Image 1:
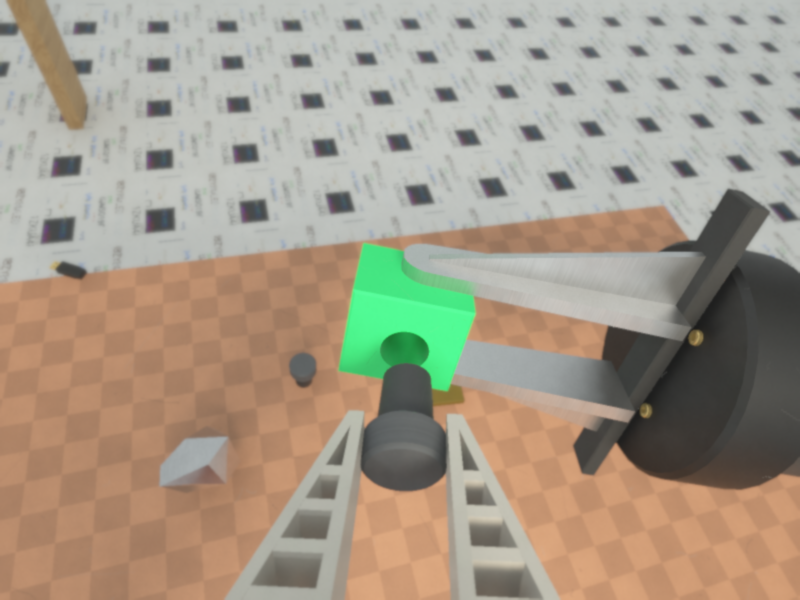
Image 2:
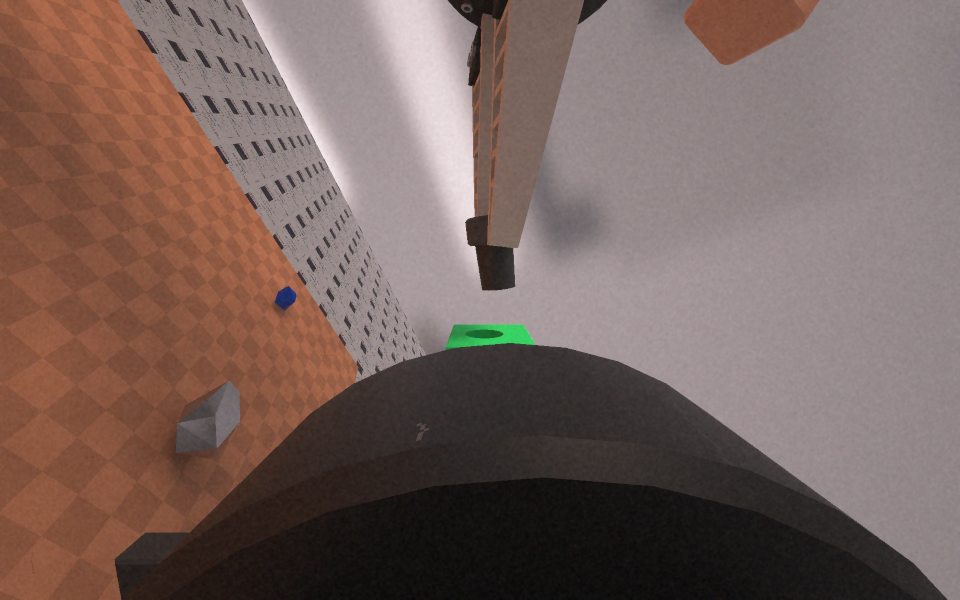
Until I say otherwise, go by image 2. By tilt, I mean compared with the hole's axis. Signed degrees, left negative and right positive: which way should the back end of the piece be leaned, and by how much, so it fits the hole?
+6°

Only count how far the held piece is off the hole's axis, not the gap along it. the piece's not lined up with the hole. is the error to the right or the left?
to the right
